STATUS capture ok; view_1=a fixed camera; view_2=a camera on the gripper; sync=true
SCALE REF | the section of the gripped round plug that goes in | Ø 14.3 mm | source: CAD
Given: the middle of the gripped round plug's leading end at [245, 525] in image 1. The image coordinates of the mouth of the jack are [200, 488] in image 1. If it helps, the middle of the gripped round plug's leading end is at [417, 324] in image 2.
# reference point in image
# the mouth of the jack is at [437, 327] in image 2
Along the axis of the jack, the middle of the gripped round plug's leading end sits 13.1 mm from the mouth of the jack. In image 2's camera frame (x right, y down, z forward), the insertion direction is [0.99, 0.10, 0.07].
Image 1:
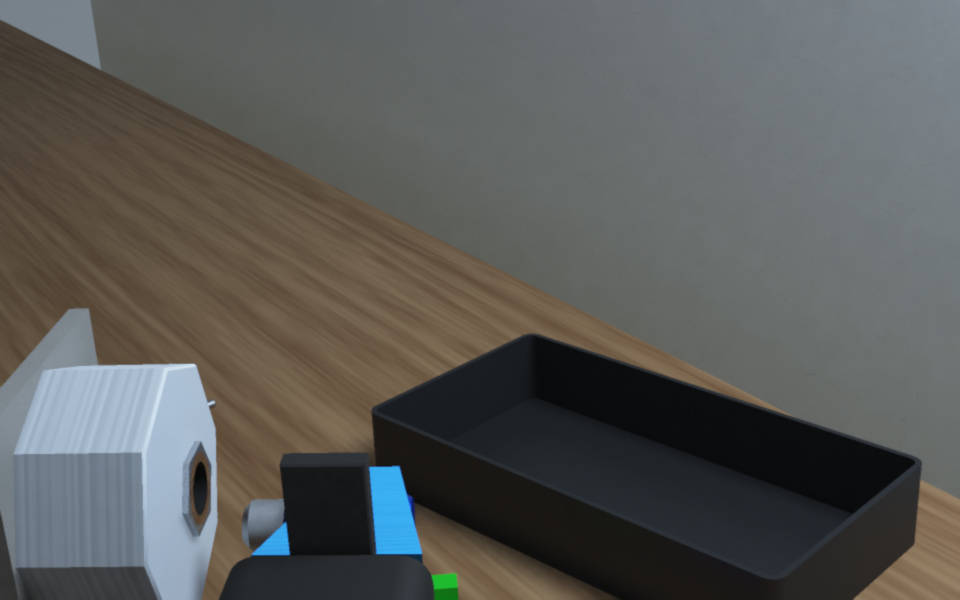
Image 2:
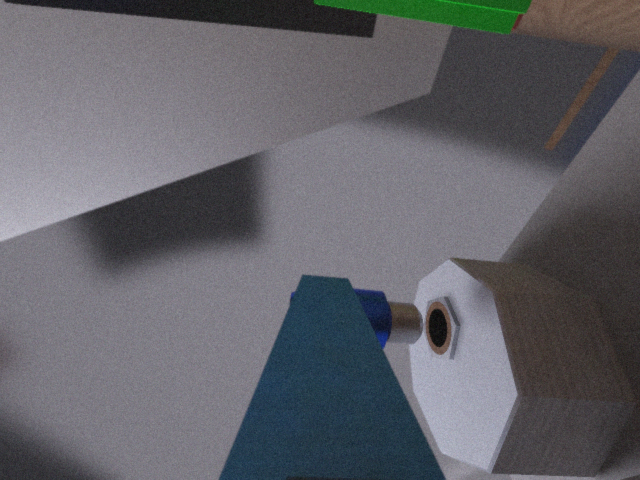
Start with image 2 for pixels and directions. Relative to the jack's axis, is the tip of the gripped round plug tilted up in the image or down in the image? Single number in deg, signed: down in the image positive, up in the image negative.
+1
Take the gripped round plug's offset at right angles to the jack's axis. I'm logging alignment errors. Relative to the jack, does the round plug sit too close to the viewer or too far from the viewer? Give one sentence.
It sits too close to the viewer.
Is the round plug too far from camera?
No
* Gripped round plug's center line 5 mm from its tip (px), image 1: [263, 525]
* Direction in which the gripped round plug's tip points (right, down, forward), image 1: [-1.00, 0.03, 0.05]
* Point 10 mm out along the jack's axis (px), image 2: [413, 325]
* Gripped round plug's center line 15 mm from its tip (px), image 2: [376, 320]
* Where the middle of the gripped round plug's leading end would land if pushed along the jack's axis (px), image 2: [451, 326]
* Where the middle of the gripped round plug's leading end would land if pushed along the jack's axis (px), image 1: [199, 526]
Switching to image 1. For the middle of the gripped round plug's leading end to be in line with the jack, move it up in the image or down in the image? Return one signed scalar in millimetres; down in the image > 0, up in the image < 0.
-10.5
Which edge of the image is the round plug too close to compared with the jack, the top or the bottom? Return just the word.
bottom
